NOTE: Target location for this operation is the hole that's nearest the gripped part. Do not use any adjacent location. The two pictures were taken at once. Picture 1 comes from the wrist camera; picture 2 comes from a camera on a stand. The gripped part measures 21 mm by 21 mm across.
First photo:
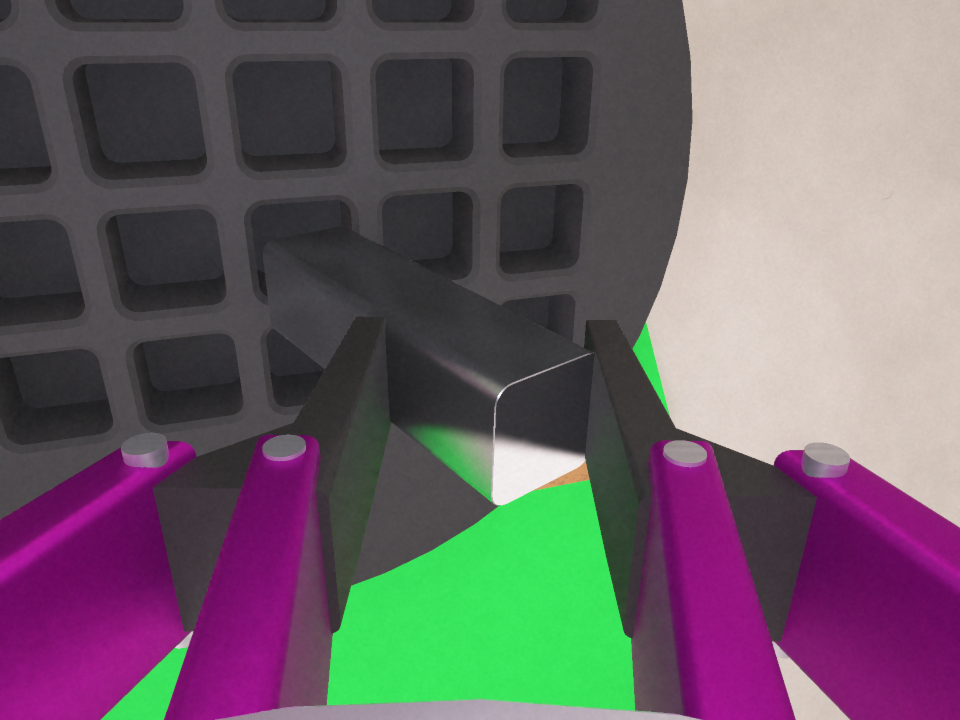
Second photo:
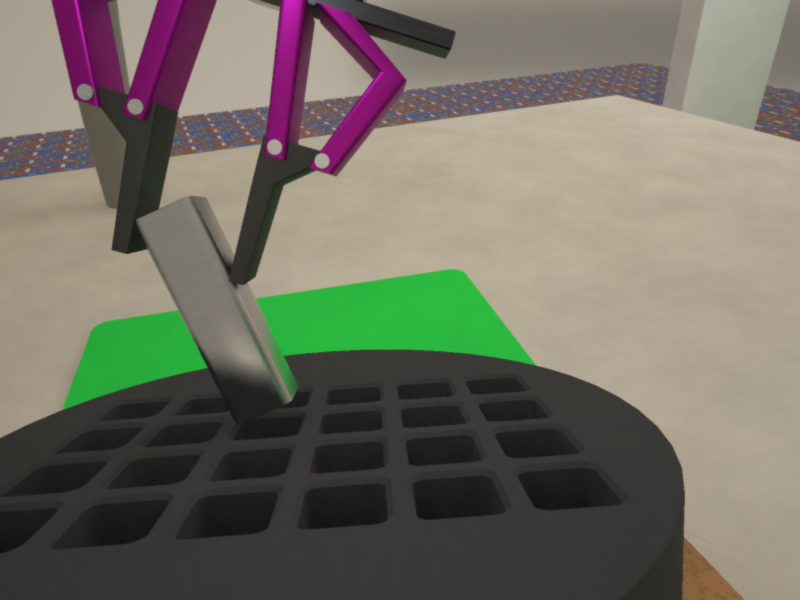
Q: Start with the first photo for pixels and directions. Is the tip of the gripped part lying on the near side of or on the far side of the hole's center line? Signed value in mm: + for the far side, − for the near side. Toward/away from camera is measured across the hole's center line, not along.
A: 4.3

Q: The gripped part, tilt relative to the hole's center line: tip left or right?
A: left

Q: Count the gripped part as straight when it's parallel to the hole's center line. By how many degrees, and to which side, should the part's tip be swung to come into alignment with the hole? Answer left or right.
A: 20 degrees, right

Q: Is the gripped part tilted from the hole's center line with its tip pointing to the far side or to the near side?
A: near side

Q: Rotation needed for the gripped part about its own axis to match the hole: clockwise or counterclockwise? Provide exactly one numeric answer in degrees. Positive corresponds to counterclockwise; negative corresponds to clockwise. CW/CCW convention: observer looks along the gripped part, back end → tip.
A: 0

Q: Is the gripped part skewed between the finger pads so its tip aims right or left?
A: left
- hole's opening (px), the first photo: [305, 251]
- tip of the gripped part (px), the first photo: [311, 278]
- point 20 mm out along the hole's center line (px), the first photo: [317, 282]
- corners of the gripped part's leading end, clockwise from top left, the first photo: [260, 241], [350, 223], [356, 311], [271, 334]
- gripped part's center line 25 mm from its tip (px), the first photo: [371, 317]
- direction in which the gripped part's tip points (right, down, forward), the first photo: [-0.63, -0.38, 0.68]
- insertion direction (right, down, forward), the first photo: [-0.31, -0.43, 0.85]
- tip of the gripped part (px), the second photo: [268, 405]
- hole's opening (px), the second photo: [268, 424]
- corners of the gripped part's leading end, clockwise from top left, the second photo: [248, 407], [299, 384], [291, 402], [234, 427]
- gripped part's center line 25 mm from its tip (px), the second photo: [237, 341]
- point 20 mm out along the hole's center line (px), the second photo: [263, 369]
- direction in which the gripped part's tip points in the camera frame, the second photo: [0.40, 0.90, 0.14]
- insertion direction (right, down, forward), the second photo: [0.05, 0.99, 0.16]
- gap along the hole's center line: 5.7 mm
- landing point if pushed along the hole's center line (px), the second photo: [270, 420]
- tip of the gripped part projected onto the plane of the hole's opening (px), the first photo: [308, 270]

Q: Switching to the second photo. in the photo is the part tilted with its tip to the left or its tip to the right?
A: right
